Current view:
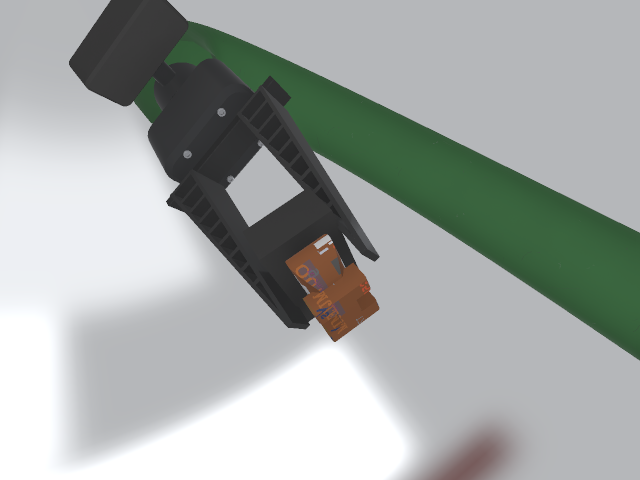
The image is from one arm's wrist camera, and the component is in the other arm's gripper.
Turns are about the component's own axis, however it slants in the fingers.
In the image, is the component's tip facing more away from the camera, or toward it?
Toward
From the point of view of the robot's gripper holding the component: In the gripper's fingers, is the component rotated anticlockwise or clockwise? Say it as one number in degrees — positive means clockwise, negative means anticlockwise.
-20
